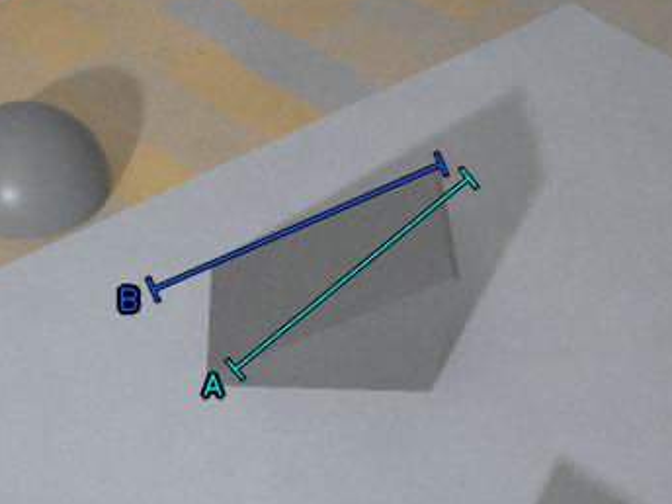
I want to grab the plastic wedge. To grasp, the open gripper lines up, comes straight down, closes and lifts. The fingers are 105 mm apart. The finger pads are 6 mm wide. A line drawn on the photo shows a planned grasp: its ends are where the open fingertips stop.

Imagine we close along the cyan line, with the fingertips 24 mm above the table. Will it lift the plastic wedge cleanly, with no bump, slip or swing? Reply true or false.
false
